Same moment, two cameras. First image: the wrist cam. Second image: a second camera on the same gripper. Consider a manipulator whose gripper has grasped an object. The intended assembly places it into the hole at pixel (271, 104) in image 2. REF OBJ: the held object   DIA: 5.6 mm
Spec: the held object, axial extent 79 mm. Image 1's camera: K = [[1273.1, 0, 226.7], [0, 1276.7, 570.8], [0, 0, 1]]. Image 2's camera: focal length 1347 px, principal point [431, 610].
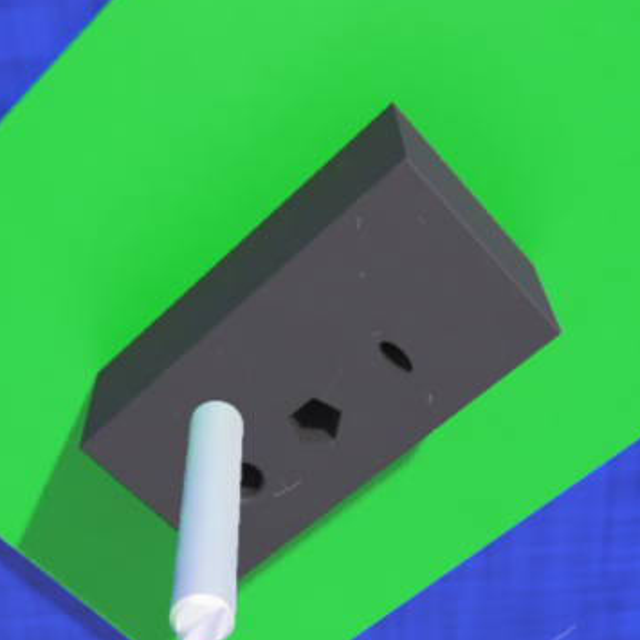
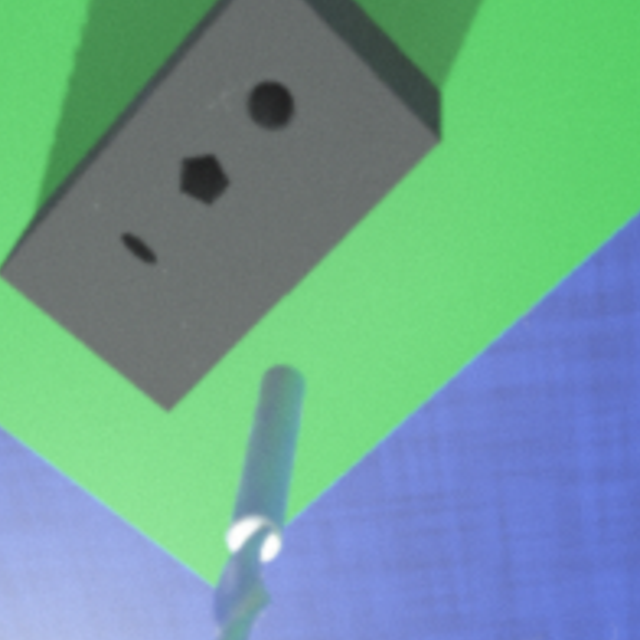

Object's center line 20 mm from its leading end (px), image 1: [209, 524]
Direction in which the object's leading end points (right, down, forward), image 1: [0.03, -0.59, 0.81]
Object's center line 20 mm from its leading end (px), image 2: [268, 465]

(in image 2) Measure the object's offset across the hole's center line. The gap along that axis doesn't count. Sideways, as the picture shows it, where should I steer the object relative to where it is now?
Further left

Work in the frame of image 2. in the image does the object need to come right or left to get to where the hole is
left
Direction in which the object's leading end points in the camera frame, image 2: [0.00, -0.60, 0.80]
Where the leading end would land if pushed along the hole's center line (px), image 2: [301, 289]
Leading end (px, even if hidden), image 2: [283, 382]

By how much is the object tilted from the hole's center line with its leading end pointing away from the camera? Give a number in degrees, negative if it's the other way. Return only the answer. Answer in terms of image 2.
0
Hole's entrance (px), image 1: [241, 482]

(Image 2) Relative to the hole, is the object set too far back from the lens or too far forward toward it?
Too far back from the lens, 23.5 mm.

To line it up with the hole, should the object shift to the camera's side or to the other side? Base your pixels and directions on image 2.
the camera's side
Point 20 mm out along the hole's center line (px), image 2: [255, 155]
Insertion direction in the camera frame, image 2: [0.00, -0.60, 0.80]
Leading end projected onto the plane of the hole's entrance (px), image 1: [224, 311]
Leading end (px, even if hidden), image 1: [216, 421]
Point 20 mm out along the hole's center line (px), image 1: [237, 567]
